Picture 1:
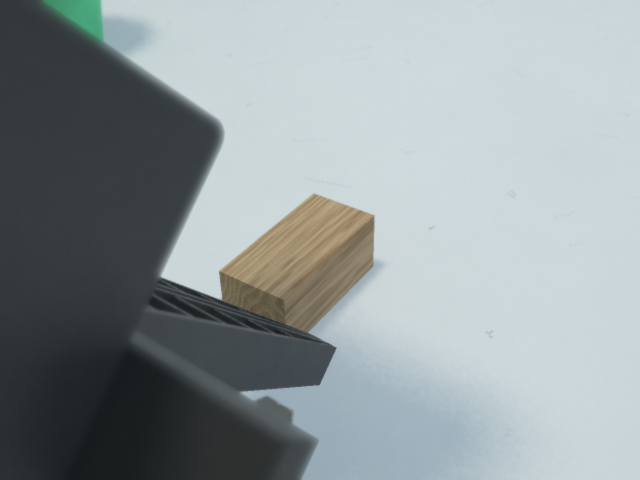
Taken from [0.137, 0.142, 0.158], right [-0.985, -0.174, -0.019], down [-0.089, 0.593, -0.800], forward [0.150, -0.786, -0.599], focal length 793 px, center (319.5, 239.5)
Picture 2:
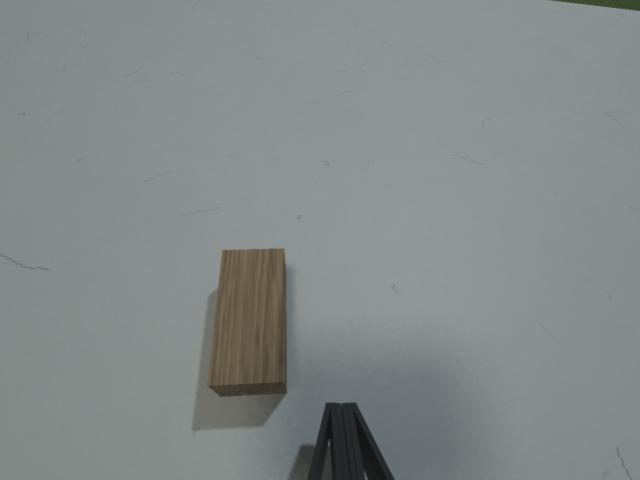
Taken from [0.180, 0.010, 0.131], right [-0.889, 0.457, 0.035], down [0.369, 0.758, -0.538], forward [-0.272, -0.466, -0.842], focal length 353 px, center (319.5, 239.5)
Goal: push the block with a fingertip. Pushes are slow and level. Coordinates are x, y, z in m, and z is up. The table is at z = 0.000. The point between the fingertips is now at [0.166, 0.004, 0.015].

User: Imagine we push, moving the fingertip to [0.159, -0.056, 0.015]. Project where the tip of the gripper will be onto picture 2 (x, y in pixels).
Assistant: [279, 252]

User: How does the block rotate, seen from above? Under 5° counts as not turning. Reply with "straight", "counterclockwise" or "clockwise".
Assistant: counterclockwise
